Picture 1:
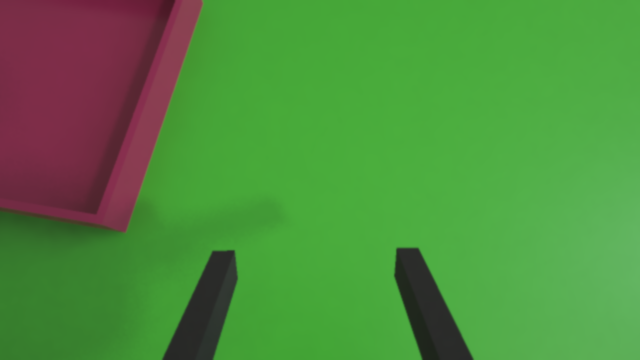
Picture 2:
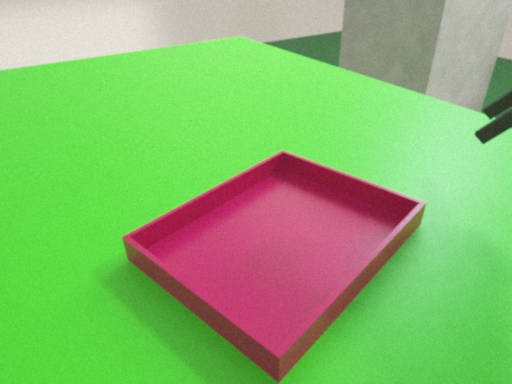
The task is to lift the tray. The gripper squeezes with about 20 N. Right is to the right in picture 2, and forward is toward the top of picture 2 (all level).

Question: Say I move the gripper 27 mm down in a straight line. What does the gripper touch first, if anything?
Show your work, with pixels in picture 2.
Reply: Path of the gripper's tip: [482, 125] to [474, 151]
Height above the table: 58 mm to 31 mm
Nothing is in the way.
Answer: Nothing
